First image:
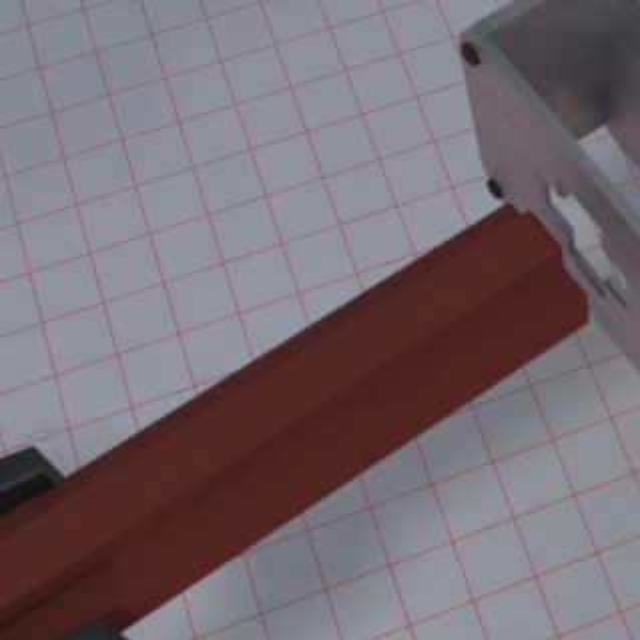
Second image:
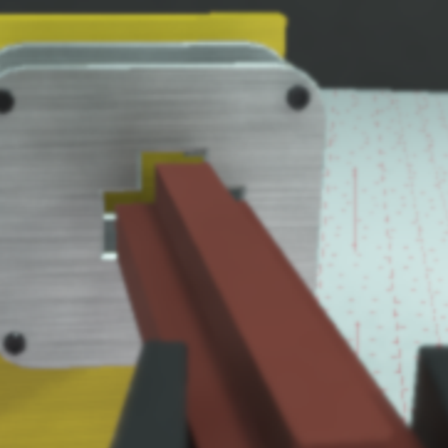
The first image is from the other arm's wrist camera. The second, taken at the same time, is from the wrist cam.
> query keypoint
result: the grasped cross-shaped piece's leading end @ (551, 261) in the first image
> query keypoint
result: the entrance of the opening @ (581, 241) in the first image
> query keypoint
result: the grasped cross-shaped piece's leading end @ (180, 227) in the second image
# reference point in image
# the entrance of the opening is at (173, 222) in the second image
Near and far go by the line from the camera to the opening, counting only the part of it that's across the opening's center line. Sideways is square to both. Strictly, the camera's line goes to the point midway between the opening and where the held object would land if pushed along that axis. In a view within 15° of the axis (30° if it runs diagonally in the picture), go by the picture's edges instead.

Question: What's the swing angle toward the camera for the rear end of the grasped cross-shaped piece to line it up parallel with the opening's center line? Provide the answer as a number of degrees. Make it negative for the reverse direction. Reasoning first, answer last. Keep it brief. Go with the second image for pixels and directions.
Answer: If it were straight, the grasped cross-shaped piece would be seen about 17° from end-on
It's seen about 17° from end-on
Its rear end leans 17 - 17 = 0°
Final answer: 0
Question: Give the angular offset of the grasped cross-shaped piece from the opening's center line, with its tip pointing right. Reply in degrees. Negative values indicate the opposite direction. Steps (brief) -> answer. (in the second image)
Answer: Tip at (180, 227)
50 mm back along its center line: (229, 327)
If it were straight, that would be at (228, 328)
The difference has a component of 1.2 px right
At about 7.33 px/mm, that's 1.2 / 7.33 = 0.2 mm
Its rear end leans asin(0.2 / 50) = 0° that way
Final answer: 0
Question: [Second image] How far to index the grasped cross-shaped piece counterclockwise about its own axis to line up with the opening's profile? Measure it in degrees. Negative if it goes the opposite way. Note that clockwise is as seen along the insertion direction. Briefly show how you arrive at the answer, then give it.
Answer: Across its tip, its midline runs from (119, 229) to (241, 226)
Matched to the opening, that would run from (119, 229) to (241, 226)
So it's rolled about 0°
Final answer: 0
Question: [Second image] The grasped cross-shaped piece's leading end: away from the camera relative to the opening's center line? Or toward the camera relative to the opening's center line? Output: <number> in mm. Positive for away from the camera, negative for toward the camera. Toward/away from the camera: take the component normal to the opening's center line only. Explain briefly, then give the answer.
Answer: The second image: tip at (180, 227), opening at (173, 222)
The first image: tip at (551, 261), opening at (581, 241)
Let g be the gap along the axis, d the offset away from the second image's camera, and s the offset to the right in the second image
s ≈ 0.8 mm
In the second image it looks 1.4 mm out along the axis: 0.29 g + 0.96 d - 0.01 s = 1.4
In the first image it looks 6.1 mm out along the axis: 0.97 g + 0.16 d - 0.19 s = 6.1
Solving: g = 6.5 mm, d = -0.5 mm
Final answer: -0.5
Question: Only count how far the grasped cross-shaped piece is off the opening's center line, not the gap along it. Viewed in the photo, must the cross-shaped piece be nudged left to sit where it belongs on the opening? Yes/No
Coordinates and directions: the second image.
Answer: Yes
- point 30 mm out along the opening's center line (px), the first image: (432, 336)
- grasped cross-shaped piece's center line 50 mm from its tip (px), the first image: (292, 426)
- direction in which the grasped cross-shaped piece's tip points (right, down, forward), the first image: [0.79, -0.54, 0.29]
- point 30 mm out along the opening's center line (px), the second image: (197, 274)
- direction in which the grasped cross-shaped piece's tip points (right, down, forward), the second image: [-0.14, -0.43, 0.89]
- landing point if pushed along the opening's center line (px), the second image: (175, 217)
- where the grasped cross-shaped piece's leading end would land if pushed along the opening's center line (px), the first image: (583, 240)
